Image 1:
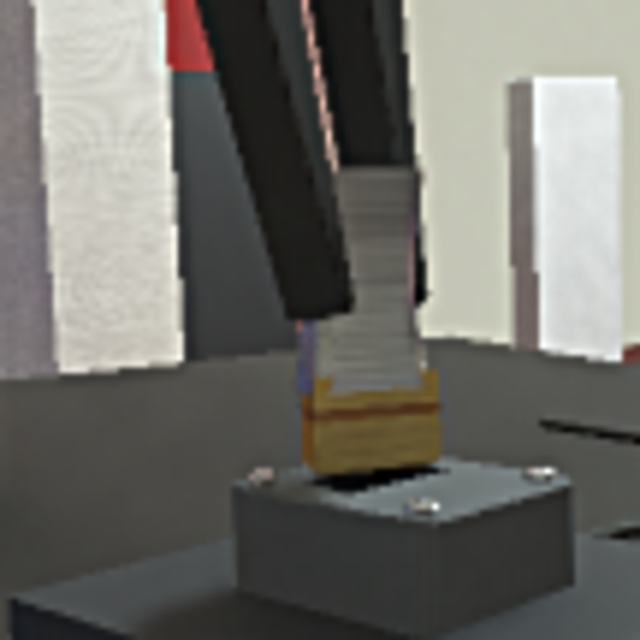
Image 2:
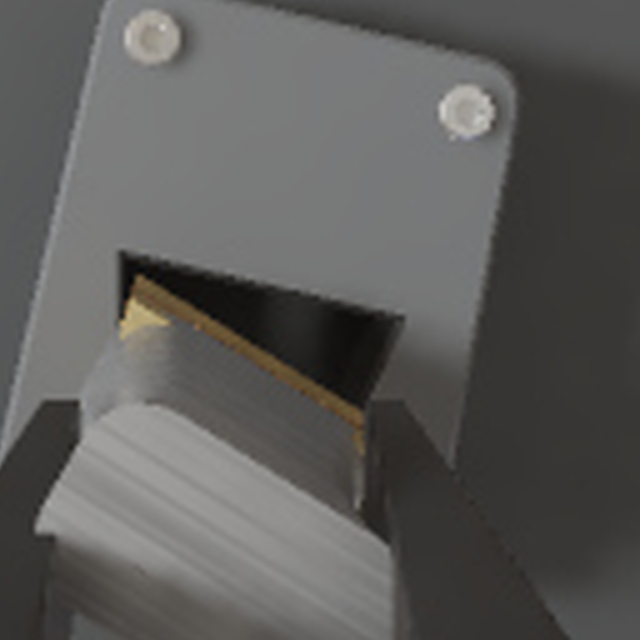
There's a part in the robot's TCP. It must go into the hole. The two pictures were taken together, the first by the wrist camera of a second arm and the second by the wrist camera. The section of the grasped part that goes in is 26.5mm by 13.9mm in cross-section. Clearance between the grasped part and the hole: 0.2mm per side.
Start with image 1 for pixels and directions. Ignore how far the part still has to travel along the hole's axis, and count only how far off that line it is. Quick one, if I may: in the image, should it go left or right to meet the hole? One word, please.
right

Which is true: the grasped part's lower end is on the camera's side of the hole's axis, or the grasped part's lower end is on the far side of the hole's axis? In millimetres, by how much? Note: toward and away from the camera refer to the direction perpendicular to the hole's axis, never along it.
Far side, 4.2 mm

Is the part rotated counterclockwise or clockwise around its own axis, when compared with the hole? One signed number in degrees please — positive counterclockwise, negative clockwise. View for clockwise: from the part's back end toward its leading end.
-18

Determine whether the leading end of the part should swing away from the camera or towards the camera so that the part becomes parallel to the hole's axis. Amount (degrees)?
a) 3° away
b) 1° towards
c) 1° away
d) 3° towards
a

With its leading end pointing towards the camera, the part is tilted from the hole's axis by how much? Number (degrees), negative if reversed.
3
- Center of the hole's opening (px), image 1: [373, 476]
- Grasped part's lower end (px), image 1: [363, 464]
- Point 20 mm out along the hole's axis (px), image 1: [369, 372]
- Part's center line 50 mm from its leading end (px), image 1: [356, 204]
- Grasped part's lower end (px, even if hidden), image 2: [219, 410]
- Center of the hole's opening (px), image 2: [244, 366]
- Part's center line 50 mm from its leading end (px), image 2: [222, 547]
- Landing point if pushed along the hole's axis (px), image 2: [218, 408]
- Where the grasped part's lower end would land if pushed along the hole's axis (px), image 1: [364, 472]

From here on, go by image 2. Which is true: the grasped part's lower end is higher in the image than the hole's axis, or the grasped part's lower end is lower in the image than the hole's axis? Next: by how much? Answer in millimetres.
Lower, 3.7 mm
